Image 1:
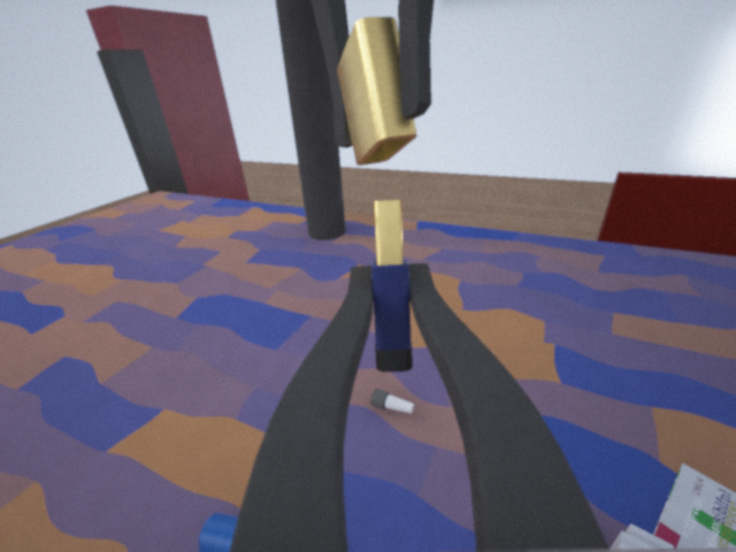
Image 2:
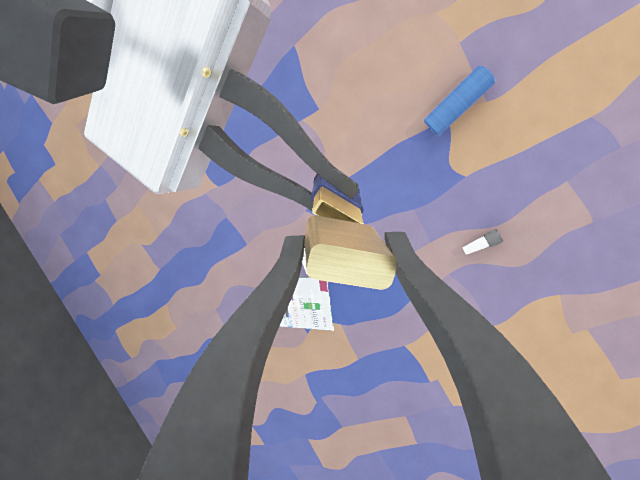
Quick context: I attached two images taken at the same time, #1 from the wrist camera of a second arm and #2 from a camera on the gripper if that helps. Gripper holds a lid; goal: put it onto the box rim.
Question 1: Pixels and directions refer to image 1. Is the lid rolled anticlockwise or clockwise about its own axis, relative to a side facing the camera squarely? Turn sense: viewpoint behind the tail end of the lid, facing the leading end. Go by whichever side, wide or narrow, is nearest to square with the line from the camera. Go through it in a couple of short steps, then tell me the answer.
Across its leading end, its midline runs from (365, 154) to (402, 149)
Square to the camera, that would run from (365, 156) to (403, 147)
So it's rolled about 22° anticlockwise
Final answer: anticlockwise

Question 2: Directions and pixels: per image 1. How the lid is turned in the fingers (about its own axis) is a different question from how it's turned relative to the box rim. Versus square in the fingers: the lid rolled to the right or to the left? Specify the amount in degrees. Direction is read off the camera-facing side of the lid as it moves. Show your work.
Across its leading end, its midline runs from (365, 154) to (402, 149)
Square in the fingers, that would run from (367, 153) to (399, 151)
So it's rolled about 15° to the left
Final answer: 15 degrees left

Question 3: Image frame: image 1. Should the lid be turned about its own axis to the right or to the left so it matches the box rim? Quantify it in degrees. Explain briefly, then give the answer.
Across its leading end, its midline runs from (365, 154) to (402, 149)
Matched to the box rim, that would run from (364, 156) to (403, 147)
So it's rolled about 19° to the right
Final answer: 19 degrees left
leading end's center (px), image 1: (384, 152)
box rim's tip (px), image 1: (386, 203)
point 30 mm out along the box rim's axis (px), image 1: (382, 107)
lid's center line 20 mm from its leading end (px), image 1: (371, 88)
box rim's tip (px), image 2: (338, 218)
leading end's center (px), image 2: (339, 234)
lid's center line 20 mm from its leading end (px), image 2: (346, 252)
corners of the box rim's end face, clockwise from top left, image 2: (320, 198), (364, 224), (355, 237), (311, 212)
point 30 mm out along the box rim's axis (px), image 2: (339, 249)
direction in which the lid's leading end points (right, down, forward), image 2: [-0.07, -0.36, 0.93]
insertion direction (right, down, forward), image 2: [0.04, -0.47, 0.88]
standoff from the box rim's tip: 16.3 mm
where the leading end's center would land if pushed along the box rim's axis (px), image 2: (338, 218)
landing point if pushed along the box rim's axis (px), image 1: (386, 203)
